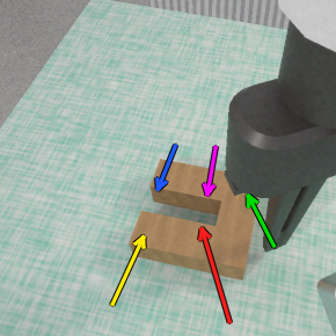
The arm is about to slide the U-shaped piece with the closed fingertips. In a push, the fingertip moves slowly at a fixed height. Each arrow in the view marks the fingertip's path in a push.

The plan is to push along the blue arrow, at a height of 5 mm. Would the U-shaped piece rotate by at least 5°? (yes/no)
yes
